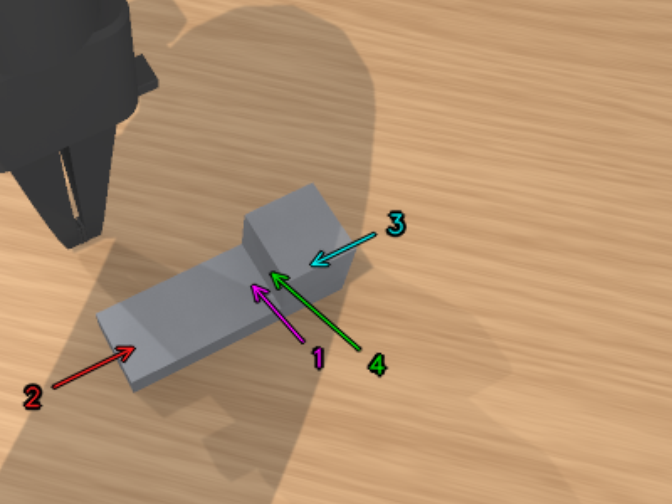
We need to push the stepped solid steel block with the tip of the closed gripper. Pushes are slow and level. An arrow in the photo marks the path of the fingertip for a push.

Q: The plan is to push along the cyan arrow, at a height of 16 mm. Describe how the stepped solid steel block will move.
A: It slides along with almost no turn.
